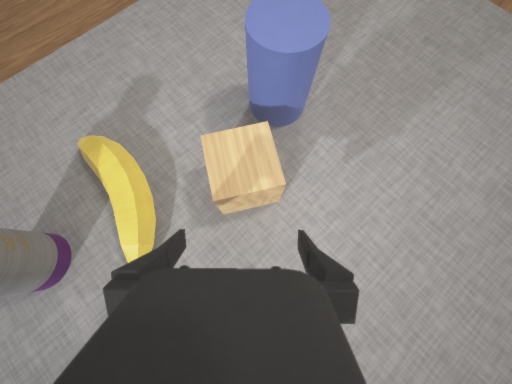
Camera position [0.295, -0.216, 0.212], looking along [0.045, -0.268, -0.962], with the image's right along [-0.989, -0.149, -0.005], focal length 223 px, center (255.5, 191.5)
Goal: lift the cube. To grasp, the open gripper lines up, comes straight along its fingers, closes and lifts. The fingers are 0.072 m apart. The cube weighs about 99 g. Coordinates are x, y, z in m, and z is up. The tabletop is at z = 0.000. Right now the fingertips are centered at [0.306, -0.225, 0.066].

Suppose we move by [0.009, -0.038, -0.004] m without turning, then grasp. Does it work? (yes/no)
no

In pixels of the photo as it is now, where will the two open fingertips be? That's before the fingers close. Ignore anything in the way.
[187, 182] and [289, 182]

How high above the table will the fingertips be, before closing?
0.062 m
